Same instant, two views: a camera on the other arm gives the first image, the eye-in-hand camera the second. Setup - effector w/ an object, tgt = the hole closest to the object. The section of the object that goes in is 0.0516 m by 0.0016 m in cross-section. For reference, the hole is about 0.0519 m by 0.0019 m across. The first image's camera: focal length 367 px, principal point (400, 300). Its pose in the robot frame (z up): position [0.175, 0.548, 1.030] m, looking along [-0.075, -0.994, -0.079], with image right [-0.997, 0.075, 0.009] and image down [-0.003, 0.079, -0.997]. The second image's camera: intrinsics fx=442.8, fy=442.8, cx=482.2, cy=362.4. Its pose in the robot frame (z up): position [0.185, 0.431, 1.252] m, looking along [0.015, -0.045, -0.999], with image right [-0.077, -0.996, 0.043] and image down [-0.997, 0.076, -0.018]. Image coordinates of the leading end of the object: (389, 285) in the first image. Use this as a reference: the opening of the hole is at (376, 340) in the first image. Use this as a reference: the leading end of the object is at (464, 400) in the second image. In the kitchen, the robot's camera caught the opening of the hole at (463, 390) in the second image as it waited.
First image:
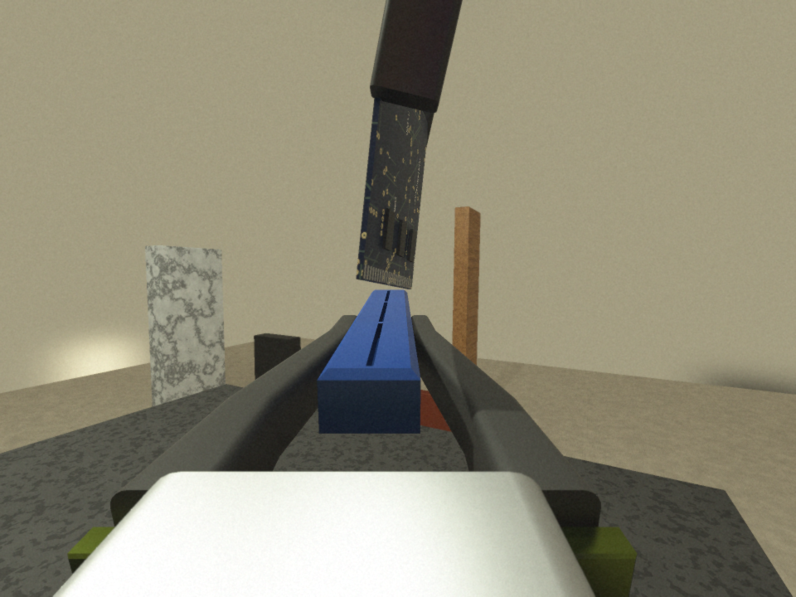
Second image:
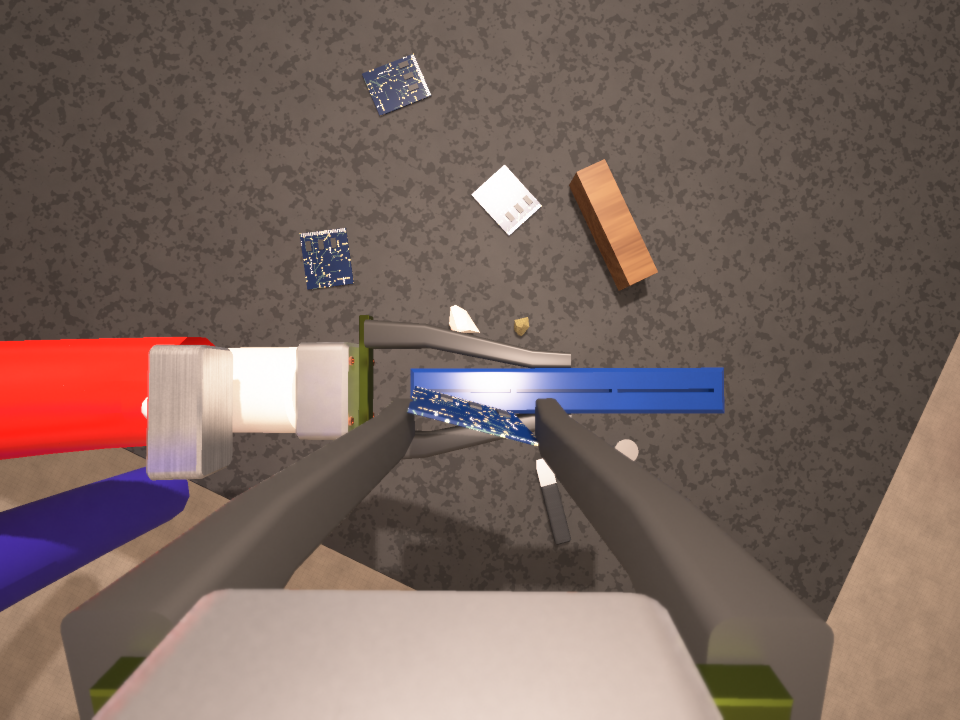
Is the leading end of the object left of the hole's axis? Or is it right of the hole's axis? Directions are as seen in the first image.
right

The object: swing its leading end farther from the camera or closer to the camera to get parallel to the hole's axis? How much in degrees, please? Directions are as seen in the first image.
8° farther

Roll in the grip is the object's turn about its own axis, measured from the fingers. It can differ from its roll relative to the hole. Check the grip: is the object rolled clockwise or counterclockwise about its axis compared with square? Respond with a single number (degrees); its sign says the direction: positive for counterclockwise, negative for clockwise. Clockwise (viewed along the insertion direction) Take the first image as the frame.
-17

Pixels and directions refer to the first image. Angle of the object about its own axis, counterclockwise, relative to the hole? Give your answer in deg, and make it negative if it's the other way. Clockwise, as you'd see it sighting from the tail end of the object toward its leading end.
-16

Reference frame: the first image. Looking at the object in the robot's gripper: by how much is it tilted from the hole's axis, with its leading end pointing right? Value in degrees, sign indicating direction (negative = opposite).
-6

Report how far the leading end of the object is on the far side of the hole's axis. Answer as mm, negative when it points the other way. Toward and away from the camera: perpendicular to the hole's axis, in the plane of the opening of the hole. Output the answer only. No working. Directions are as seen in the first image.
1.3
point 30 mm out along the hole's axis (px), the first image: (375, 245)
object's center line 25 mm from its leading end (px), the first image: (397, 206)
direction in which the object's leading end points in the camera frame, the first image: [-0.10, 0.99, 0.01]
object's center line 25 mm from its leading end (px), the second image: (468, 409)
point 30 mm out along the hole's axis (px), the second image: (459, 393)
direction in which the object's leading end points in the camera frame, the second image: [-0.11, -0.08, 0.99]
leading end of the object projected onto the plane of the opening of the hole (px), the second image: (466, 398)
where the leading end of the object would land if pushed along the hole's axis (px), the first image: (389, 338)
